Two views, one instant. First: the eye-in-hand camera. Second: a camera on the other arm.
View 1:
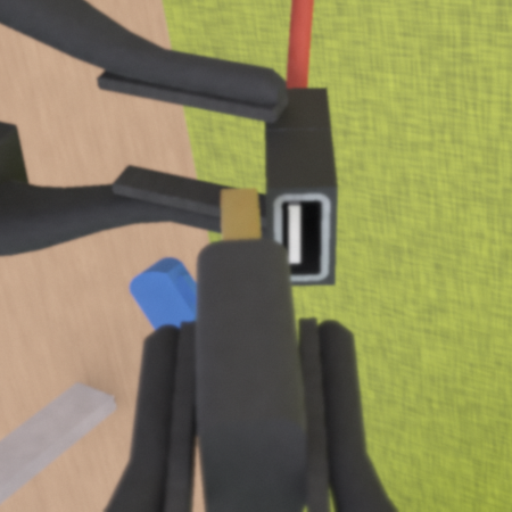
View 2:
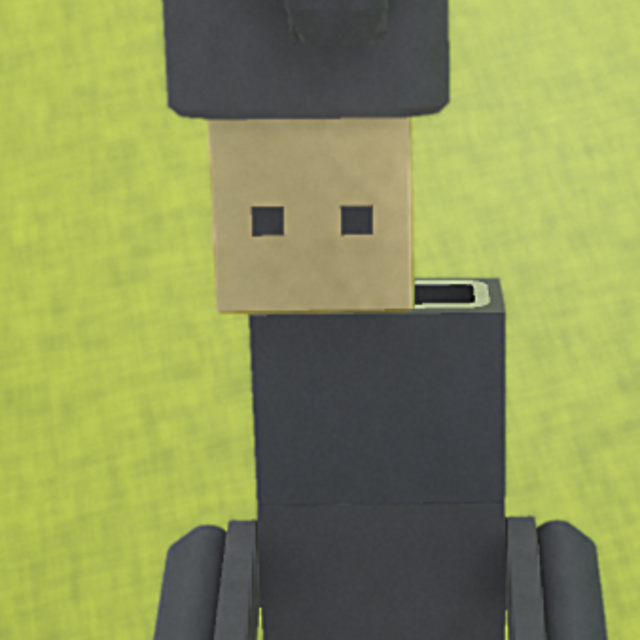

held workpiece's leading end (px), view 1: [240, 225]
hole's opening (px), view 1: [301, 238]
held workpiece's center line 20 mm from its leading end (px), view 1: [246, 340]
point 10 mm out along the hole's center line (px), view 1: [305, 291]
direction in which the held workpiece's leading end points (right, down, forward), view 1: [-0.10, -0.61, 0.79]
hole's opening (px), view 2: [379, 295]
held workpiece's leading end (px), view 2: [317, 305]
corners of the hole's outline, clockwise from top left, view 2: [286, 286], [473, 284], [475, 304], [280, 306]
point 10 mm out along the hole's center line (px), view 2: [376, 145]
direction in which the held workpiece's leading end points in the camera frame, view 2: [0.01, 0.97, 0.25]
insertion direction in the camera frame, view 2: [0.00, 0.96, 0.29]
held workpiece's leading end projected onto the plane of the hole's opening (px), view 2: [318, 328]
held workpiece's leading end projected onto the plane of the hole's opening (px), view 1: [240, 218]
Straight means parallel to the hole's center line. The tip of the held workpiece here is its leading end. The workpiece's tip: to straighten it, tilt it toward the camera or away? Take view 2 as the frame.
Away, by 3°.
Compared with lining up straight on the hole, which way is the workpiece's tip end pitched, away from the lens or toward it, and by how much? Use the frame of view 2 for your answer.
Toward the lens, 3°
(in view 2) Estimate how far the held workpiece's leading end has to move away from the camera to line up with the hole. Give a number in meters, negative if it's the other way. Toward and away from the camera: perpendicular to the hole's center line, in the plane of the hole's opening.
0.0075
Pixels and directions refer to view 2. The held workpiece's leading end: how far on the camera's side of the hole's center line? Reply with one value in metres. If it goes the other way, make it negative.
0.0075
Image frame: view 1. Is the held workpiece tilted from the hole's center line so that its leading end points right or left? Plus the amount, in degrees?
3° left
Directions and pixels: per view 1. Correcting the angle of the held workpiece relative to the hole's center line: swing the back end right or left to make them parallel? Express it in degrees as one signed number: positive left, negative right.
3
